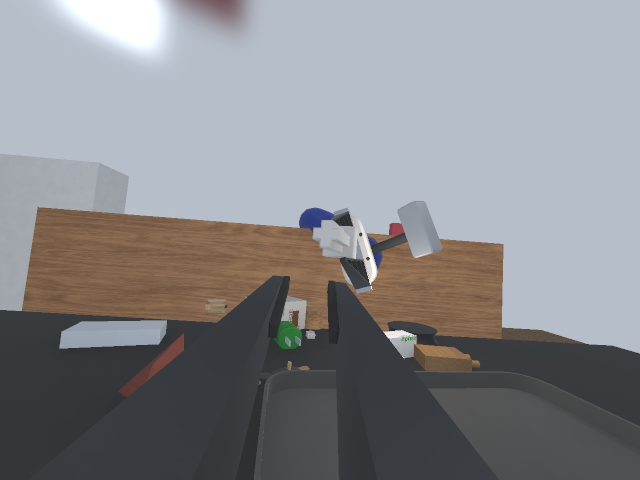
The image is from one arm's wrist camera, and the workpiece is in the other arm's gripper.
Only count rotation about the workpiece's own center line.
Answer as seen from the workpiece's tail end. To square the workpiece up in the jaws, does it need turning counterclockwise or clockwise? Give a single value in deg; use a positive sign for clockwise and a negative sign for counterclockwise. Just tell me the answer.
20
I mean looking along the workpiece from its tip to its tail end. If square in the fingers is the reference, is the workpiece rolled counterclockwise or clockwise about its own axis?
clockwise
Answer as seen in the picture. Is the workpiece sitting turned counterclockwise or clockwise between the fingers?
clockwise
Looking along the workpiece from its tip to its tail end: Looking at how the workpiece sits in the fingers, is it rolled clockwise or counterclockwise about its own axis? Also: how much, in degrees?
clockwise, 20°
